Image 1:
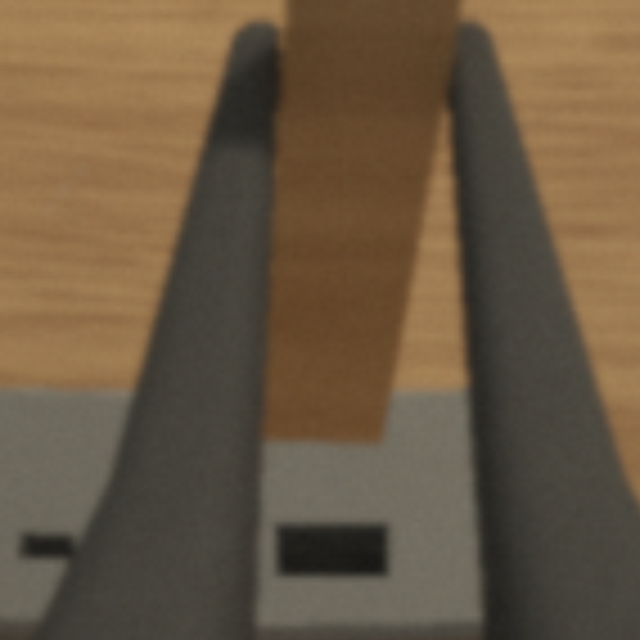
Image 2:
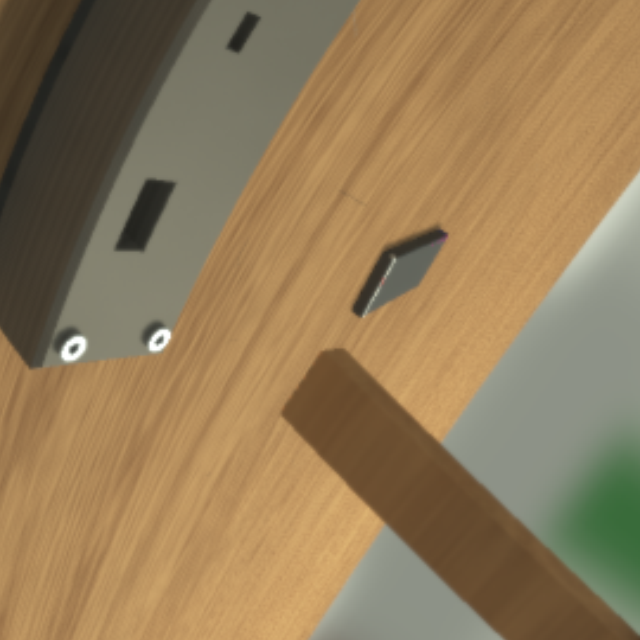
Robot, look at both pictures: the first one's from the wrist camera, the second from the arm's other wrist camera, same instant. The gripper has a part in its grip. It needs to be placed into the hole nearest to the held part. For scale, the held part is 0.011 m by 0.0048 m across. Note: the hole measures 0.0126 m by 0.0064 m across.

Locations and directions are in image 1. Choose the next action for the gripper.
Tilt the part's back end 4° left, pivoting on its tip. Shift the part 1.7 mm to the far side. Then slide it straight in.
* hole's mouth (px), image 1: [331, 550]
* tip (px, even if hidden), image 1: [321, 421]
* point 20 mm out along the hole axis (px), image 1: [327, 488]
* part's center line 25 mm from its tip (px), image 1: [336, 295]
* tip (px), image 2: [309, 379]
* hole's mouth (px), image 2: [145, 216]
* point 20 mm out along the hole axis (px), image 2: [217, 285]
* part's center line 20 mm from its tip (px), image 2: [414, 485]
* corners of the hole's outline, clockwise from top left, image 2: [147, 178], [176, 182], [143, 250], [114, 250]
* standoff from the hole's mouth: 42.0 mm
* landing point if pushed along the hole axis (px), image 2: [137, 215]
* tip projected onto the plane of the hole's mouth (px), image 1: [331, 564]
